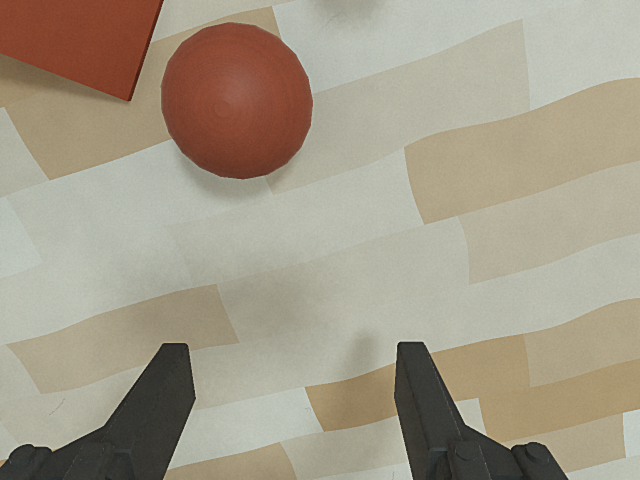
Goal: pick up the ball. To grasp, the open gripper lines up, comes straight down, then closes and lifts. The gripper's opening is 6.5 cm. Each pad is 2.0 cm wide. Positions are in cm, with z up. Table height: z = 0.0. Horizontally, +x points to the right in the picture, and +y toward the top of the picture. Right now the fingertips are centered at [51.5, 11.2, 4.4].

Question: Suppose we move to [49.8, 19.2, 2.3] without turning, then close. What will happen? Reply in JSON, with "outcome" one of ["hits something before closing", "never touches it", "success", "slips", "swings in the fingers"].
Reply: {"outcome": "success"}

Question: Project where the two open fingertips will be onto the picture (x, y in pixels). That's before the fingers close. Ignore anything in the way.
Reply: [128, 108] and [344, 105]

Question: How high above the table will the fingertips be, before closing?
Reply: 2.3 cm
